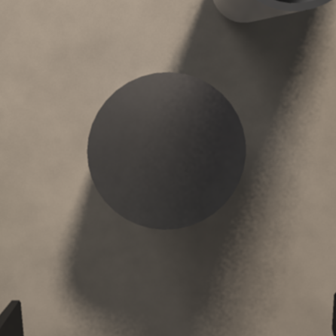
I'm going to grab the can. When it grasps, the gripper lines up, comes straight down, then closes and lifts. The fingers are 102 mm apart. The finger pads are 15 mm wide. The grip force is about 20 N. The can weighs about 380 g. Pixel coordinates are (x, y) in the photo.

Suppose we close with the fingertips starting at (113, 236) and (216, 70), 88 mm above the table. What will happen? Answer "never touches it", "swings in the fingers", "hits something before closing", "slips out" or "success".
success
